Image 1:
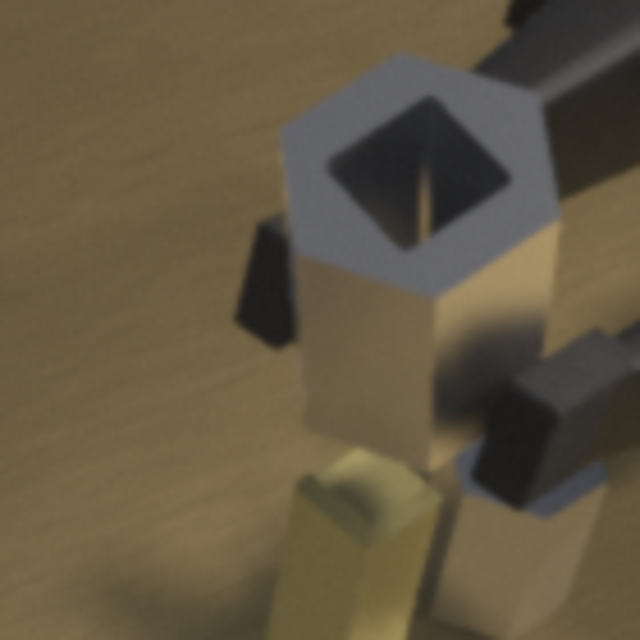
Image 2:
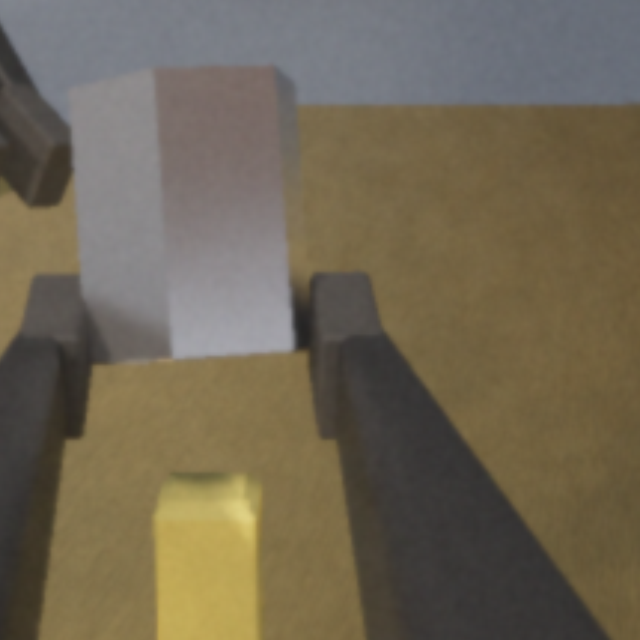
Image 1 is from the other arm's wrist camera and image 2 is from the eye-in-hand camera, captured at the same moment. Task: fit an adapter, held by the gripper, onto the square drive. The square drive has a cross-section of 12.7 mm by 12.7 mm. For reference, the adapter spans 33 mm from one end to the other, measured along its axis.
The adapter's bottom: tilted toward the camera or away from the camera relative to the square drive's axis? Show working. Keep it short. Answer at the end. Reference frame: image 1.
Bottom at [412, 360]
30 mm back along its center line: [417, 189]
If it were straight, that would be at [464, 135]
The difference has a component of 52.2 px toward the camera
At about 6.75 px/mm, that's 52.2 / 6.75 = 7.7 mm
Its upper end leans asin(7.7 / 30) = 15° that way, so its bottom points away from the camera
Final answer: away
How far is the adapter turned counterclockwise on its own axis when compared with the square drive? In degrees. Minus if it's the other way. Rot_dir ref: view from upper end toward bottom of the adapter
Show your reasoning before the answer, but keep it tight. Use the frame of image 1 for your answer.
Across its bottom, its midline runs from [312, 426] to [511, 294]
Matched to the square drive, that would run from [322, 436] to [500, 285]
So it's rolled about 7° clockwise
Final answer: -7
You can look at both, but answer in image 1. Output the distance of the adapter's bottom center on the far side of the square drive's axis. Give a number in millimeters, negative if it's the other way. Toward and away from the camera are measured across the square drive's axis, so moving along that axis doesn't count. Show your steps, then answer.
Image 1: bottom at [412, 360], square drive at [370, 481]
Image 2: bottom at [202, 357], square drive at [208, 486]
Let g be the gap along the axis, d the offset away from image 1's camera, and s the offset to the right in image 1
s ≈ 1.5 mm
In image 1 it looks 13.7 mm out along the axis: 0.69 g + 0.73 d = 13.7
In image 2 it looks 15.3 mm out along the axis: 0.93 g - 0.33 d - 0.19 s = 15.3
Solving: g = 17.5 mm, d = 2.2 mm
Final answer: +2.2
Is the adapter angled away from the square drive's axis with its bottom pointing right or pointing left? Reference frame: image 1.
right
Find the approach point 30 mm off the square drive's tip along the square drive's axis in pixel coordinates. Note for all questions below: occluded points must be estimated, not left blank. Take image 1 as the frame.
[414, 284]
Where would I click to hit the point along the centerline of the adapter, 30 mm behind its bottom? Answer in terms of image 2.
[185, 108]
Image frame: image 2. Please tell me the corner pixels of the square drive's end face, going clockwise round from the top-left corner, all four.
[170, 470], [252, 471], [247, 503], [161, 502]
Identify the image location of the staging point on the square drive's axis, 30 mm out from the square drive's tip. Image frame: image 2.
[200, 251]
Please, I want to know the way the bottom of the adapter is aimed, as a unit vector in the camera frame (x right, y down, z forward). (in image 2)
[0.07, 1.00, -0.03]
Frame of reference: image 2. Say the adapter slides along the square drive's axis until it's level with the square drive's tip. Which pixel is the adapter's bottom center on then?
[206, 494]
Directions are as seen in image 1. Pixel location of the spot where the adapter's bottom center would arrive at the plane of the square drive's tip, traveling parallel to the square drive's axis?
[386, 470]
